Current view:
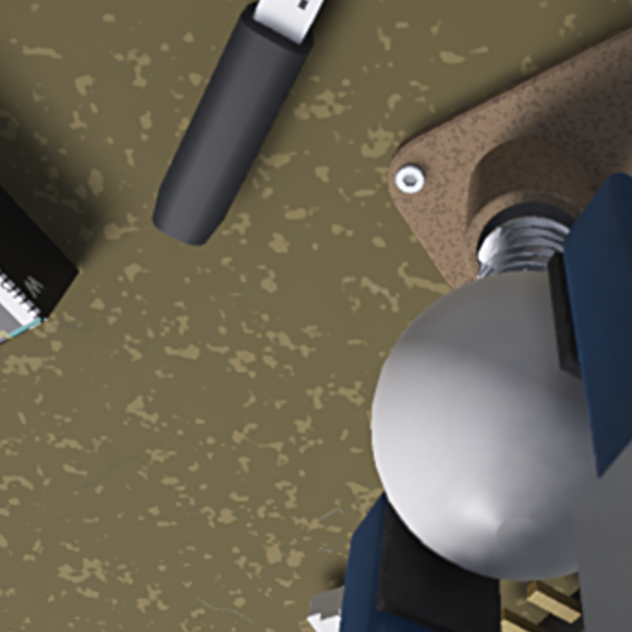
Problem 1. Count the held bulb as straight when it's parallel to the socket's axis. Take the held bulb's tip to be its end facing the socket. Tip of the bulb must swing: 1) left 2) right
1
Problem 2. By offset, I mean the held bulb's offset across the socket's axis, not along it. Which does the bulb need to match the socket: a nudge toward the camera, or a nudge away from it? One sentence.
It needs a nudge away from the camera.
